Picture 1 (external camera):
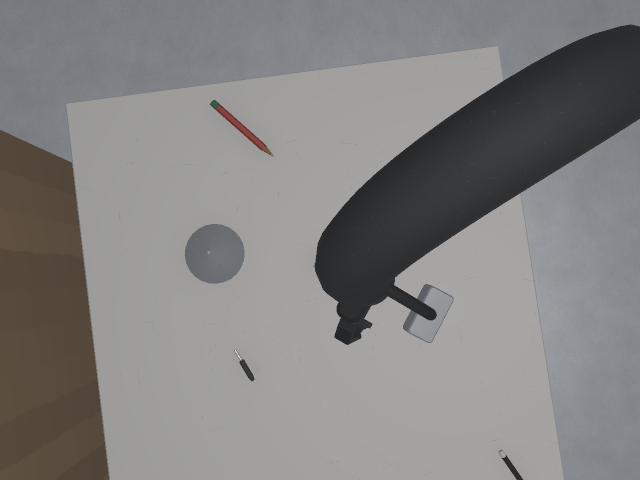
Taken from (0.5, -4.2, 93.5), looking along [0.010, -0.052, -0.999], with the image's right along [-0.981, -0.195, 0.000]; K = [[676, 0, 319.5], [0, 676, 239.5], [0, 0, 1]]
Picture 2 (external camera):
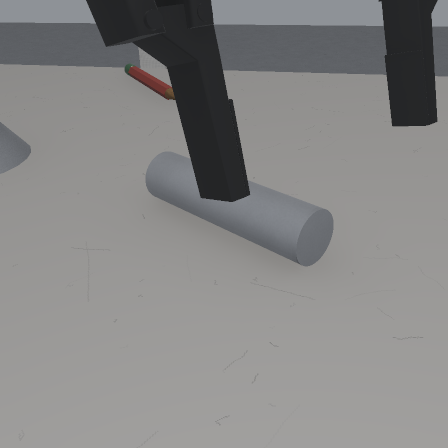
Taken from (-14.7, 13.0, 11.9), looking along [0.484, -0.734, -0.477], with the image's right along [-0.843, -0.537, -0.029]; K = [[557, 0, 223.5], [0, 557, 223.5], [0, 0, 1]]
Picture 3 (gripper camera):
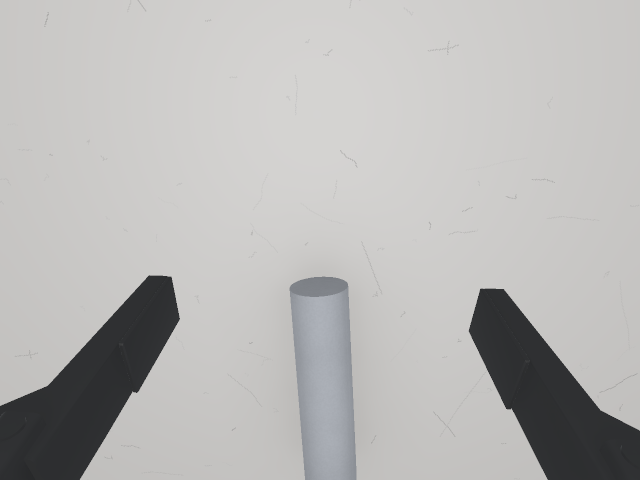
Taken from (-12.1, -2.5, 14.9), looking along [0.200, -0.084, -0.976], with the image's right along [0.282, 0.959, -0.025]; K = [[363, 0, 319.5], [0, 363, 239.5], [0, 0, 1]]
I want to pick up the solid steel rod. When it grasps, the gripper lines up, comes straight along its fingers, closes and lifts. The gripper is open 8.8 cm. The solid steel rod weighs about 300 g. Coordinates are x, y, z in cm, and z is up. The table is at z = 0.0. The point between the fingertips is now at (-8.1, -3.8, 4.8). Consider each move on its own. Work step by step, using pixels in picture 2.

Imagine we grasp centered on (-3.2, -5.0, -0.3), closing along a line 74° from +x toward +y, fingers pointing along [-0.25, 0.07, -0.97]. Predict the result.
Open fingertips: (149, 274) and (297, 204)
Their height above the table: -0.3 cm
Way in: a finger hits the table at (122, 266).
Answer: A finger hits the table on the way in.

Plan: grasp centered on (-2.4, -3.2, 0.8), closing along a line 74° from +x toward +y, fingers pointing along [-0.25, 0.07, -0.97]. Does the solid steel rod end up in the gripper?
Open fingertips: (99, 267) and (266, 194)
Their height above the table: 0.8 cm
Way in: clear.
The fingers overlap it by 1.8 cm from their tips.
Width at the pads: 2.3 cm
Once gripped, the pads press on it head-on.
Weight: about 300 g
Center of mass: (231, 202)
The pads can hold that.
Answer: Yes

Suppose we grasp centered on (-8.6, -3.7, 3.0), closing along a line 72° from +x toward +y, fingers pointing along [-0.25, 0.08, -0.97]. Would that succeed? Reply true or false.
Open fingertips: (245, 252) and (413, 174)
Their height above the table: 3.0 cm
Way in: clear.
Between the pads: nothing. They close 1.7 cm to the side of it.
Answer: false

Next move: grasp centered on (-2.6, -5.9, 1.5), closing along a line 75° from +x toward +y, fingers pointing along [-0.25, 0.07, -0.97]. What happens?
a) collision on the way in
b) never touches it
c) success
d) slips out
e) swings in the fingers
Open fingertips: (148, 222) and (294, 161)
Their height above the table: 1.5 cm
Way in: clear.
The fingers overlap it by 1.1 cm from their tips.
Width at the pads: 2.2 cm
Once gripped, the pads press on it about 10° from head-on.
Weight: about 300 g
Center of mass: (231, 202)
The pads can hold that.
Answer: c

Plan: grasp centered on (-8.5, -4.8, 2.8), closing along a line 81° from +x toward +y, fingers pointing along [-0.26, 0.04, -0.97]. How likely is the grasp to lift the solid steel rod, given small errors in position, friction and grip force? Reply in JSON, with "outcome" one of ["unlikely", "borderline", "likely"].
Open fingertips: (277, 248) and (404, 164)
Their height above the table: 2.8 cm
Way in: clear.
Between the pads: nothing. They close 0.9 cm to the side of it.
Answer: {"outcome": "unlikely"}
